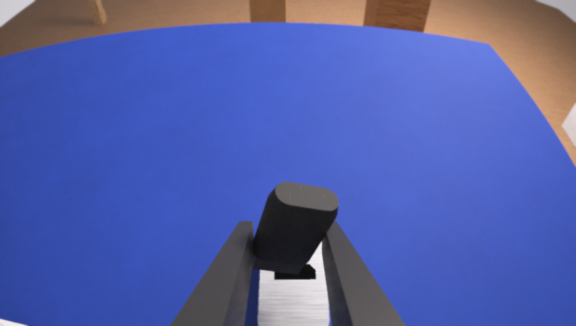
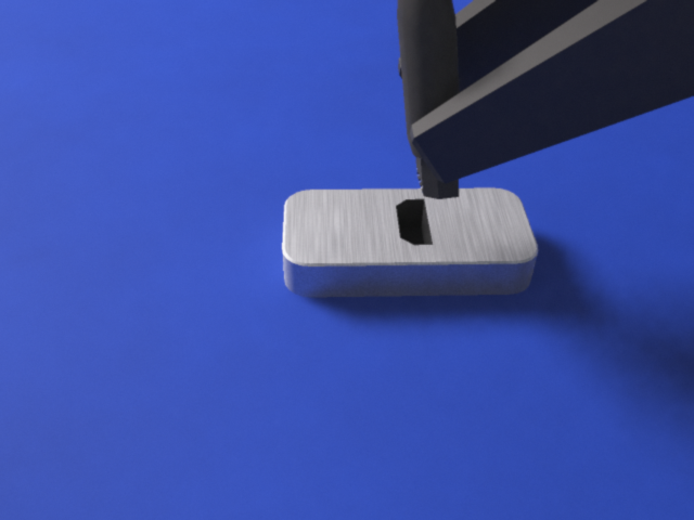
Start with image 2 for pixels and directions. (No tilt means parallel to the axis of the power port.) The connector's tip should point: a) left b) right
a

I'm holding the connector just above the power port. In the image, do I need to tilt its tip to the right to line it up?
No

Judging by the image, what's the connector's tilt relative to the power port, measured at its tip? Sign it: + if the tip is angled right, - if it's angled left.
9.5°

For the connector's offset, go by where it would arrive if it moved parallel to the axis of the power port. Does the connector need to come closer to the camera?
No.

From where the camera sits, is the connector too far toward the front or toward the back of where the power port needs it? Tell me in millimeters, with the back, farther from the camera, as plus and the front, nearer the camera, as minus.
-9.5 mm

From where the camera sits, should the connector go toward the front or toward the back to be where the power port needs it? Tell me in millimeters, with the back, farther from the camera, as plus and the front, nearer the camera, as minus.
+9.5 mm

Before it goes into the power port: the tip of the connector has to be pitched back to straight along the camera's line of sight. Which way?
Away from the lens

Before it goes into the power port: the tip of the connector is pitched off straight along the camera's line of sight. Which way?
Toward the lens

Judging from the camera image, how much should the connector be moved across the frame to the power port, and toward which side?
6.0 mm toward the left

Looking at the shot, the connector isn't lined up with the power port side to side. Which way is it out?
Right
